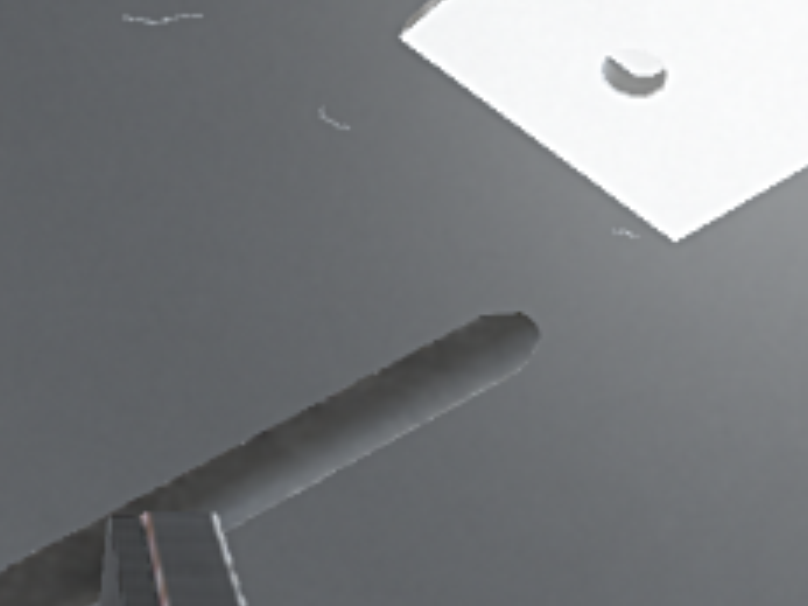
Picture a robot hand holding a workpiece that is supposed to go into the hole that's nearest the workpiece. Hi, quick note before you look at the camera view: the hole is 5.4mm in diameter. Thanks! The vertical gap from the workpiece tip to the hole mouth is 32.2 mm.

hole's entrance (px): (633, 73)
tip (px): (526, 328)
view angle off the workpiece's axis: 57°
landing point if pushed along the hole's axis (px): (583, 106)
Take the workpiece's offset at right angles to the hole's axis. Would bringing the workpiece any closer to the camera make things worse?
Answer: No
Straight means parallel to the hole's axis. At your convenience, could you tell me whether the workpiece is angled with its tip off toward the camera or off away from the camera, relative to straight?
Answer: Toward
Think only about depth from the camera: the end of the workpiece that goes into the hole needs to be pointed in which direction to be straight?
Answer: Away from the camera
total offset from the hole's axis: 6.3 mm
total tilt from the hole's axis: 34°
